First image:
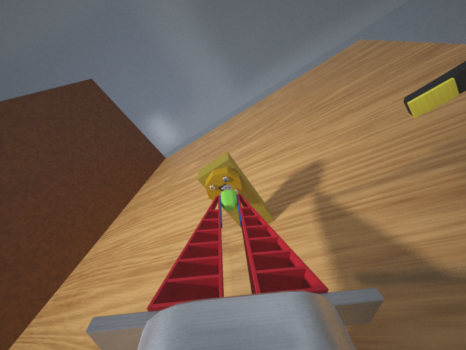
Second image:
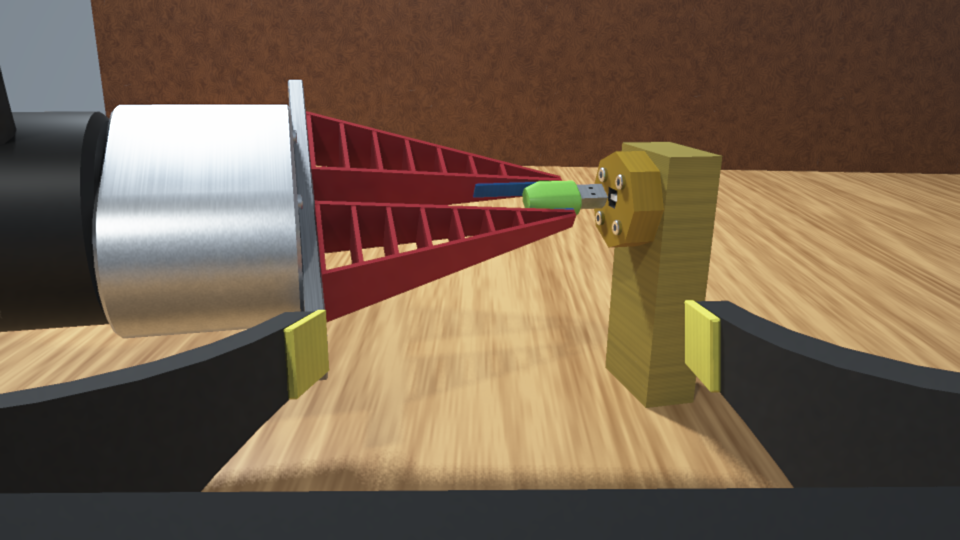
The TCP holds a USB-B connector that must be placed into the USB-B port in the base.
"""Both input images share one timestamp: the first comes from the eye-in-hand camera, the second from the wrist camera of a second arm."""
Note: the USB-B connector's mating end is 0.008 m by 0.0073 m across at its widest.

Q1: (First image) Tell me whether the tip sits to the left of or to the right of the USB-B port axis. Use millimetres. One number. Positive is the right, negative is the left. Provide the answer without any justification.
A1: 4.2

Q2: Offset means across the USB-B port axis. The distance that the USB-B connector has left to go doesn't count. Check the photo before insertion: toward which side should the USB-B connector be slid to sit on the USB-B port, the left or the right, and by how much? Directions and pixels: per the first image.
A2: The left, 4.2 mm

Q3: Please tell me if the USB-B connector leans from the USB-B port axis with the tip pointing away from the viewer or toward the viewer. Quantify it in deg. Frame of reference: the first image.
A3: 0°

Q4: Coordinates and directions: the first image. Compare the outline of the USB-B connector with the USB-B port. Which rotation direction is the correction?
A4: Counterclockwise

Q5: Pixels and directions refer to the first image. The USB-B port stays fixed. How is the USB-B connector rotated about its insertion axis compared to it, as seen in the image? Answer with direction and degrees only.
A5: clockwise 32 degrees

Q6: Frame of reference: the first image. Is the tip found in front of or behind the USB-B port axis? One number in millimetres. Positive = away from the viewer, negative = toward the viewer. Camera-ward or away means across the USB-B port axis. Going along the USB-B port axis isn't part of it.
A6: -4.6

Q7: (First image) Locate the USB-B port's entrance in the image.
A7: (223, 188)

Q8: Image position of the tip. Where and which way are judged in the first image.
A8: (227, 187)

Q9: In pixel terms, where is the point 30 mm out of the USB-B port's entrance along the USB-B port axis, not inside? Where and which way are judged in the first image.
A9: (224, 205)

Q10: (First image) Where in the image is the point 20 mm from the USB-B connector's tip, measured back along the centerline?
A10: (228, 199)

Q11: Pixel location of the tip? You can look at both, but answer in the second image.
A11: (602, 197)

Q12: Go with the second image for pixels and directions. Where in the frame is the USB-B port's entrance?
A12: (612, 198)

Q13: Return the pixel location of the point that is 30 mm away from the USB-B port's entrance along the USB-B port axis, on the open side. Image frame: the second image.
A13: (544, 200)

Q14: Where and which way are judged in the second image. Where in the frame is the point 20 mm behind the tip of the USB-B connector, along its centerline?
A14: (556, 198)

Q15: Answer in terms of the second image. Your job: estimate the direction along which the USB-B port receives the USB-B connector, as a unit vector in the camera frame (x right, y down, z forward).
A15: [0.97, -0.06, 0.25]

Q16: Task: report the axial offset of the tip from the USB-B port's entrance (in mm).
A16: 7.2

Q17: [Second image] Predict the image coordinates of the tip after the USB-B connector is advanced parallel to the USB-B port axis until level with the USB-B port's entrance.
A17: (618, 196)

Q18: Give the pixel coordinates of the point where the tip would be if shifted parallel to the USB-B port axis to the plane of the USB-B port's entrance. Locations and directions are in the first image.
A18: (227, 184)
